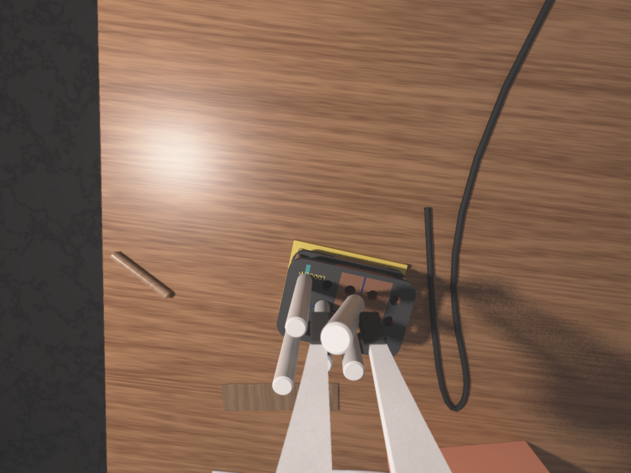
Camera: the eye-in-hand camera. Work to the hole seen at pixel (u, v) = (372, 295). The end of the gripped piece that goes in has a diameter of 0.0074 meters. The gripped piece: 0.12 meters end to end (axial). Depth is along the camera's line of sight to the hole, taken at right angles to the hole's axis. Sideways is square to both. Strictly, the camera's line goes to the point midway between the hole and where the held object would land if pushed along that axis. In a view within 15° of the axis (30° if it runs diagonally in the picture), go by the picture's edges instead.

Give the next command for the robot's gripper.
Swing the gripped piece's back end 6° right and 16° away from the camera, pivoting on its tip. Shift the gripped piece 8.1 mm right and 7.0 mm away from the camera. Then push it straight in.
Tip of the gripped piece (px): (360, 293)
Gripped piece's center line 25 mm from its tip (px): (357, 298)
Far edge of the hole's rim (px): (374, 300)
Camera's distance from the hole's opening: 24.1 cm
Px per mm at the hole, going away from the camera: 1.2
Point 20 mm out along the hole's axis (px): (377, 306)
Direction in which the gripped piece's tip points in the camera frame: [0.21, 0.04, 0.98]
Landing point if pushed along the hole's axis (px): (359, 290)
